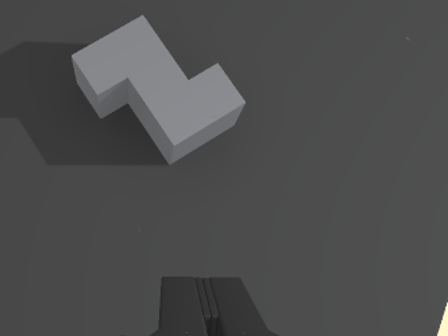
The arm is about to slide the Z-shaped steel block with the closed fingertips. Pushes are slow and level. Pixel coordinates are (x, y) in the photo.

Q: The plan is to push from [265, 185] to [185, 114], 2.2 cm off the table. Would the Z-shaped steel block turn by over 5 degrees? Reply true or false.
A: false
